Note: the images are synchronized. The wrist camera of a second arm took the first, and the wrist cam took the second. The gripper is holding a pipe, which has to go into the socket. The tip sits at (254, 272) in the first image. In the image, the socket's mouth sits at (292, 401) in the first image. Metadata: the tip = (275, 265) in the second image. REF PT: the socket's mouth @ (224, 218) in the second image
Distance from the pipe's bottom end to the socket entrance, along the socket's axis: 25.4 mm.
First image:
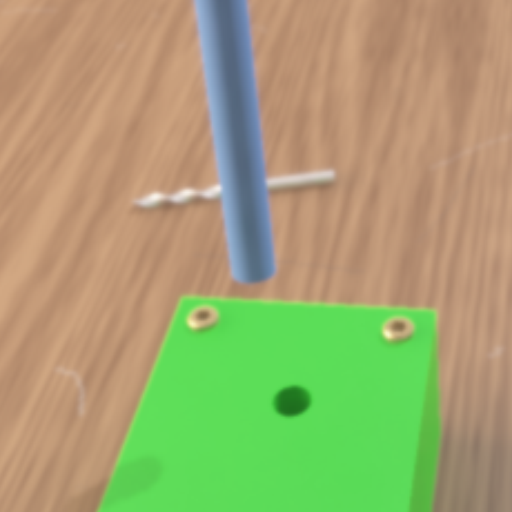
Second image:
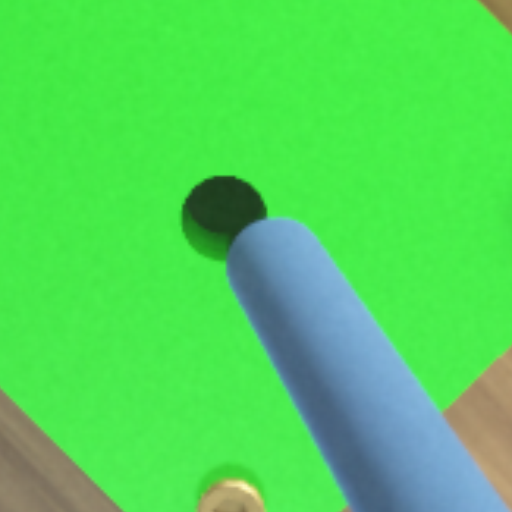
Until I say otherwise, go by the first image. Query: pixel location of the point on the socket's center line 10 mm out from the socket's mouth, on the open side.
(283, 358)

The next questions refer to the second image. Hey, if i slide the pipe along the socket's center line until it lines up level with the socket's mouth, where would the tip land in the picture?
(267, 217)

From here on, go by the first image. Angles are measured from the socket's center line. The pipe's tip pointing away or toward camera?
toward

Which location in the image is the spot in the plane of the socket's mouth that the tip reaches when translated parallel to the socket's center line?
(280, 389)

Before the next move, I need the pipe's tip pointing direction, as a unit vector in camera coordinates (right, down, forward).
[0.04, 0.84, 0.54]

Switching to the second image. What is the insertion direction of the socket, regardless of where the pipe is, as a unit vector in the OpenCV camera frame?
[0.05, -0.05, 1.00]

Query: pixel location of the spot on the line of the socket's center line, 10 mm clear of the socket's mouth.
(223, 235)

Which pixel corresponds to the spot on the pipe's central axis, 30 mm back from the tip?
(390, 451)

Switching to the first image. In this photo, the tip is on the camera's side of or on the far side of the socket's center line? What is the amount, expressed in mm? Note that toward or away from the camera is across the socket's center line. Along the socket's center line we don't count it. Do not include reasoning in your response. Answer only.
Far side, 3 mm

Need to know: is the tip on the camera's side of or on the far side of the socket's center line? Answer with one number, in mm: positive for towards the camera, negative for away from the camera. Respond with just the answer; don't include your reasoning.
-3

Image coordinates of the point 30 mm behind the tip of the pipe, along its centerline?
(227, 57)

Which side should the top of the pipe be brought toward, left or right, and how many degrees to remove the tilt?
Left, 5°
